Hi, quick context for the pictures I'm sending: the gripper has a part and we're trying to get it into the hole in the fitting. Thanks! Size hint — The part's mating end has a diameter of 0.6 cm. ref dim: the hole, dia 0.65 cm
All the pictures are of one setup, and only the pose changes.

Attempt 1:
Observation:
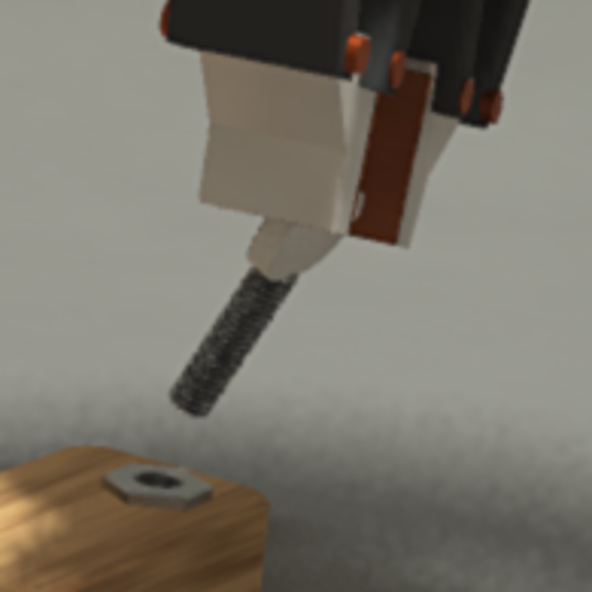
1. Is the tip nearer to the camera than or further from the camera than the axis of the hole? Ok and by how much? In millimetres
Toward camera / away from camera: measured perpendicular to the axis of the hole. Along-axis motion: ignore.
Nearer, 5.2 mm
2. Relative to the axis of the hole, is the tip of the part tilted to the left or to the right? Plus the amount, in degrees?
Left, 24°
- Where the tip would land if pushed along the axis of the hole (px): (178, 493)
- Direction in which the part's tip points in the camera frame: [-0.47, 0.79, 0.39]

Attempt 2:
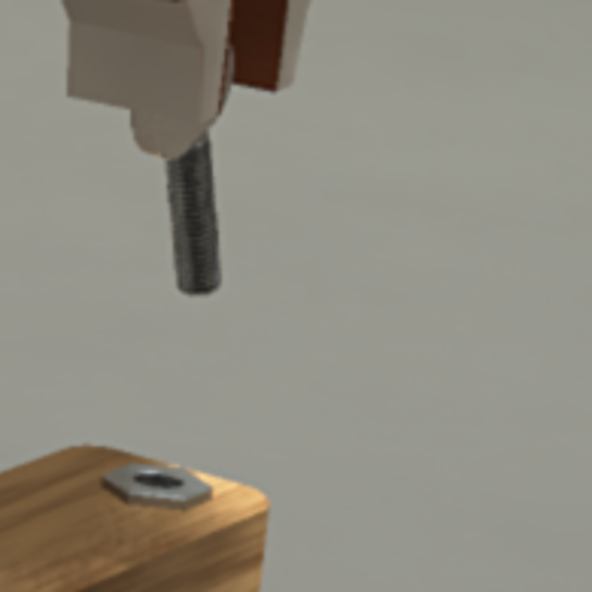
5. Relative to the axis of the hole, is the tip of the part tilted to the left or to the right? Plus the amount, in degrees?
Right, 9°
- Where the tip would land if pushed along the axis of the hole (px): (178, 481)
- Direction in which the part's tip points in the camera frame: [0.11, 0.85, 0.51]

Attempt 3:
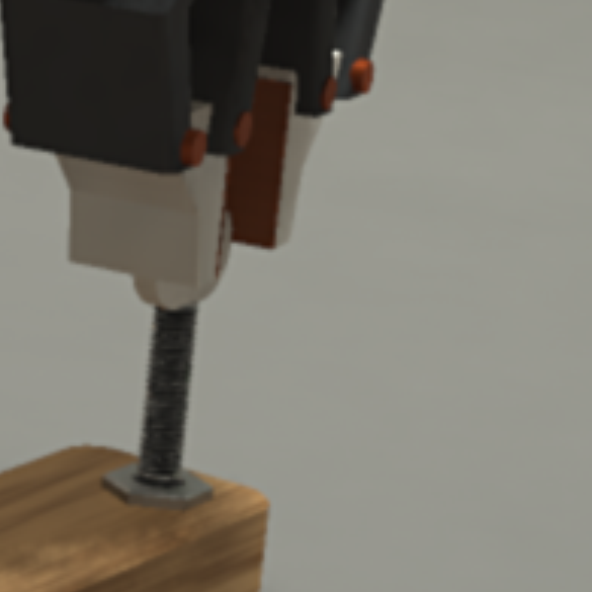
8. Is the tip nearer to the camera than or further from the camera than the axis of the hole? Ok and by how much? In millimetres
0.0 mm
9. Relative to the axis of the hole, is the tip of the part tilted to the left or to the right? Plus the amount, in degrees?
0°
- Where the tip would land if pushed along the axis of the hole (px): (158, 479)
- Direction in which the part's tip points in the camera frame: [-0.09, 0.98, 0.17]

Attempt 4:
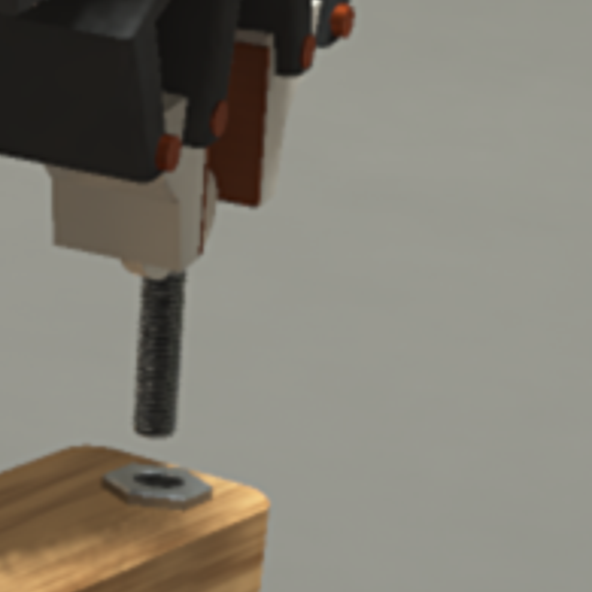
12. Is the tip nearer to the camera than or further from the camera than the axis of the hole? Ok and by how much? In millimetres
Further, 7.3 mm
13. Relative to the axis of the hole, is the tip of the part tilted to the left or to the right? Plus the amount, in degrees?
Right, 2°
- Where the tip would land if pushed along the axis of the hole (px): (151, 462)
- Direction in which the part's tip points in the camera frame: [-0.04, 0.96, 0.29]

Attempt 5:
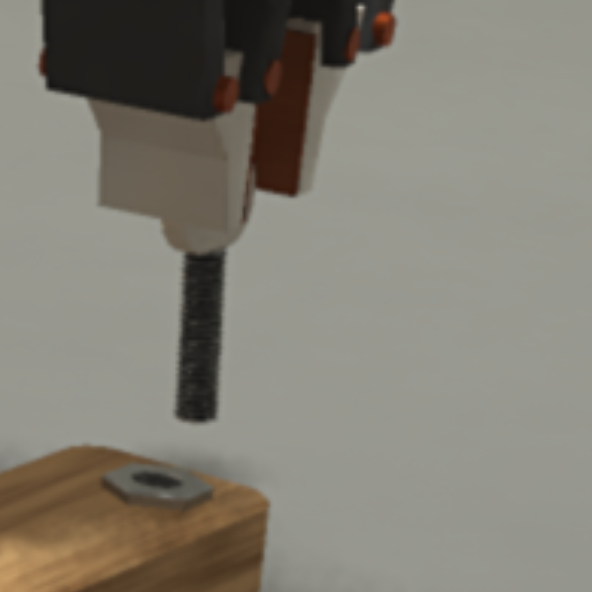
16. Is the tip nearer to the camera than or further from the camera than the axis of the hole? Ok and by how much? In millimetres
Further, 10.2 mm
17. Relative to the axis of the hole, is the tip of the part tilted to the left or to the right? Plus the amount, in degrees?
Right, 3°
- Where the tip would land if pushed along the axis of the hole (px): (191, 460)
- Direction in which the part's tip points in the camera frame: [-0.04, 0.99, 0.15]

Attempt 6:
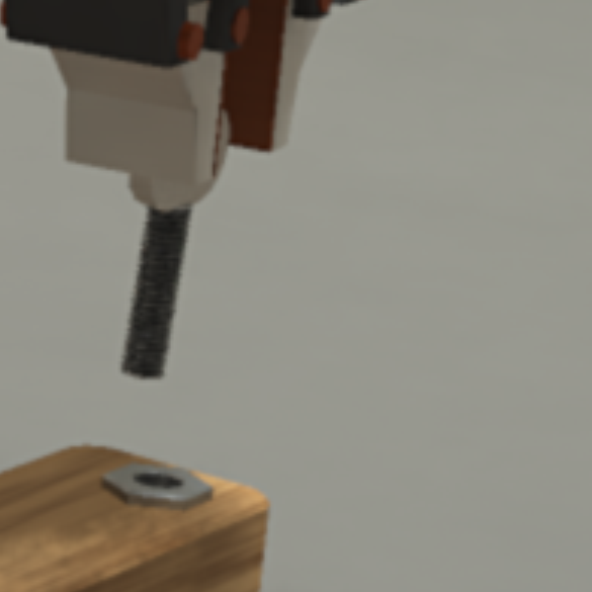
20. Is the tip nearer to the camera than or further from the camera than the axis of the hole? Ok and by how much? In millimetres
Further, 1.6 mm
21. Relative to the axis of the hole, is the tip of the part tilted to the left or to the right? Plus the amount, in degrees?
Left, 3°
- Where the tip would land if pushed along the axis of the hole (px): (131, 472)
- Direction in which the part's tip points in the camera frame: [-0.15, 0.97, 0.20]

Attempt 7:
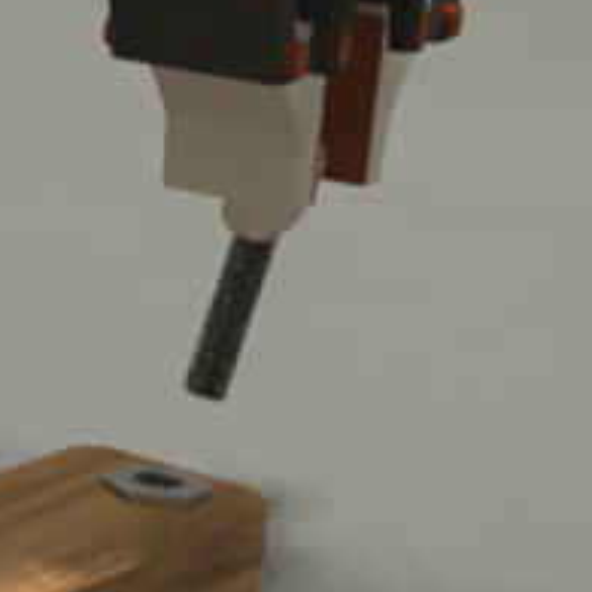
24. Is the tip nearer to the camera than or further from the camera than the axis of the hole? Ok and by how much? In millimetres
Further, 1.9 mm
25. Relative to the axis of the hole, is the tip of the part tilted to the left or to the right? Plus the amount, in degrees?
Left, 12°
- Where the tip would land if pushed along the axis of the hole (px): (194, 479)
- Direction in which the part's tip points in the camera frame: [-0.28, 0.92, 0.27]

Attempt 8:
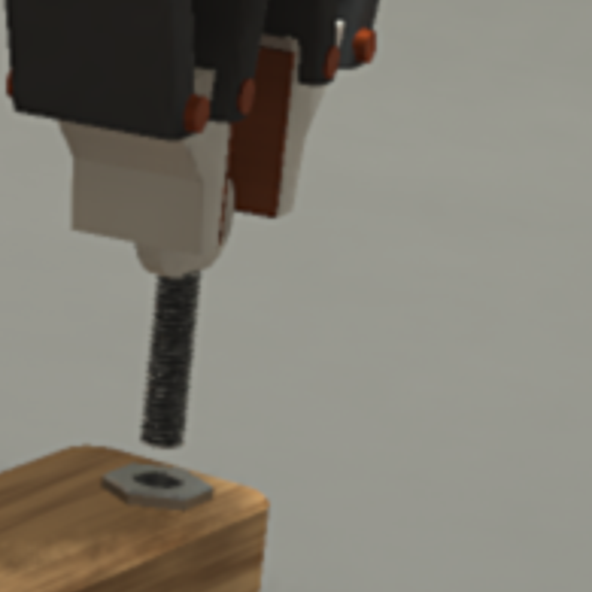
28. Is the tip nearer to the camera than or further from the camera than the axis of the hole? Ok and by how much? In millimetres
Further, 0.1 mm
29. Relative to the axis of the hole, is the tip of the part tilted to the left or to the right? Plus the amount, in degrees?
0°
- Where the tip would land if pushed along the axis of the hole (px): (157, 479)
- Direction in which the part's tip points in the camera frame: [-0.09, 0.98, 0.17]
